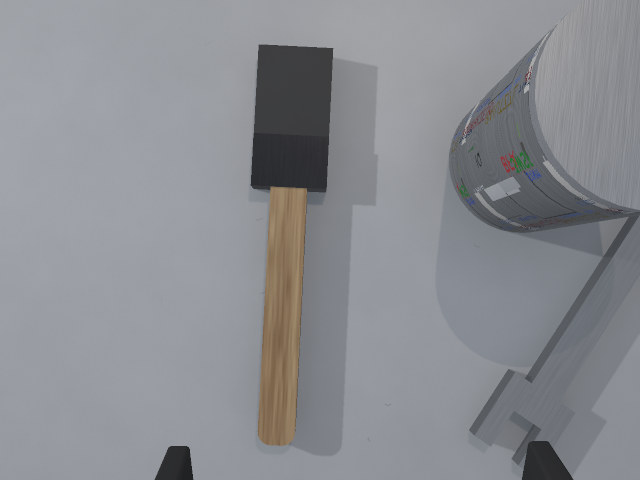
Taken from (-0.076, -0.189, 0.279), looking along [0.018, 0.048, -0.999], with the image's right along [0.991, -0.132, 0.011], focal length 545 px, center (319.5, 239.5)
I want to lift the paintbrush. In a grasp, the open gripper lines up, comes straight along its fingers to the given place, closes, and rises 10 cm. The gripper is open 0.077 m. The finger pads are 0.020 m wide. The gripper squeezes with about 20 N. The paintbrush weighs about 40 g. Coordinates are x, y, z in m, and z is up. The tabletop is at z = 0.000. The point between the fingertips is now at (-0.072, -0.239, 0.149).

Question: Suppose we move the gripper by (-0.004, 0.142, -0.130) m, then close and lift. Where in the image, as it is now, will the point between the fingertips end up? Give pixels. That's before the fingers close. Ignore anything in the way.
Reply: (288, 80)

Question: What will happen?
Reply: The fingers miss it, and close on air.
